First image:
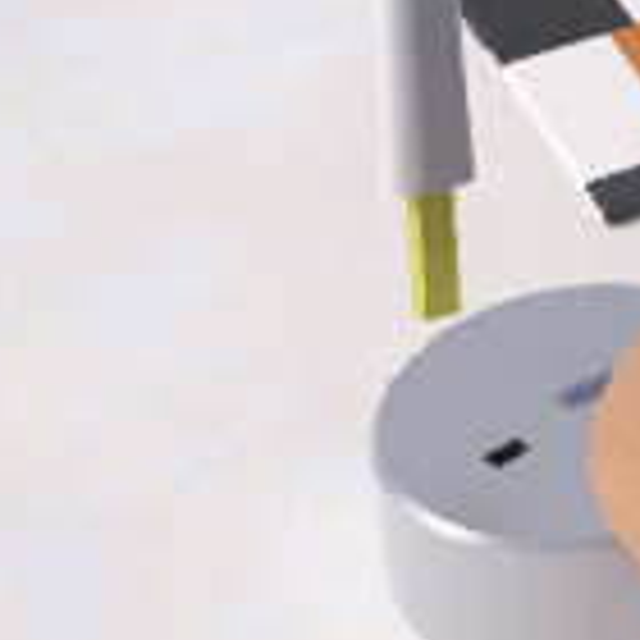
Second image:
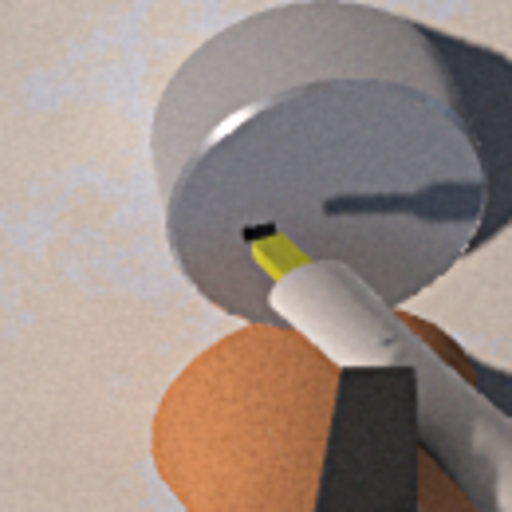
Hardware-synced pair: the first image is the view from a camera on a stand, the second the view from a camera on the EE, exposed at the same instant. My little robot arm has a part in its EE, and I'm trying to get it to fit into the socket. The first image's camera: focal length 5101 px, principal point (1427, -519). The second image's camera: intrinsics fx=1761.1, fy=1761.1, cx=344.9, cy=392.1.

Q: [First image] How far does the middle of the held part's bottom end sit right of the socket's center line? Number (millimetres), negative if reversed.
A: -4.9

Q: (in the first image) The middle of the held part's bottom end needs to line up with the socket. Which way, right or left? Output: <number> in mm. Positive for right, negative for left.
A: 4.9

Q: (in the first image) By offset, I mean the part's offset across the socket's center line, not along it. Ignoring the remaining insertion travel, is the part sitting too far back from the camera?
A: Yes.

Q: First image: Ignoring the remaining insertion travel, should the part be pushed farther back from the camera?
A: No.

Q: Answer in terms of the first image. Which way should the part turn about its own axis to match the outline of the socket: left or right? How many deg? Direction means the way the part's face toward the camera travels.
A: Can't tell exactly from this view: probably between 9.0 degrees left and 25.0 degrees right. I'd look again from closer, or from another side.

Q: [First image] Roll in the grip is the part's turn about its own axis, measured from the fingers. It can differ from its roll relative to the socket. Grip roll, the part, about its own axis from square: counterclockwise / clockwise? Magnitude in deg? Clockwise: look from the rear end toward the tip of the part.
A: Can't tell exactly from this view: probably between 16.0 degrees clockwise and 19.0 degrees counterclockwise. A closer look or another angle would help.

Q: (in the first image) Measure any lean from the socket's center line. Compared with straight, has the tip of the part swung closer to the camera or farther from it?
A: closer

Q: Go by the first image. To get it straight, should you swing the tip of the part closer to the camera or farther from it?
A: farther
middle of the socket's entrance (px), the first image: (506, 453)
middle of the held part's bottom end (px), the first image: (437, 315)
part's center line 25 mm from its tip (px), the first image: (421, 58)
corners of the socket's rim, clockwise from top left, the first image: (481, 457), (517, 437), (532, 449), (496, 469)
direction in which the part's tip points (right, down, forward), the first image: [0.04, 0.99, 0.11]
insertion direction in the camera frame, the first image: [0.01, 0.88, 0.48]
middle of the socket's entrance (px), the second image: (259, 232)
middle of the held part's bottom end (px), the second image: (267, 245)
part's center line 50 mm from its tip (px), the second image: (472, 440)
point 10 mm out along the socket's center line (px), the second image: (273, 287)
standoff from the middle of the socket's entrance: 11.9 mm
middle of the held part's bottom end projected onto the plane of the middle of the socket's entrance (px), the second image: (250, 178)
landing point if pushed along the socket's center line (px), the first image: (449, 413)
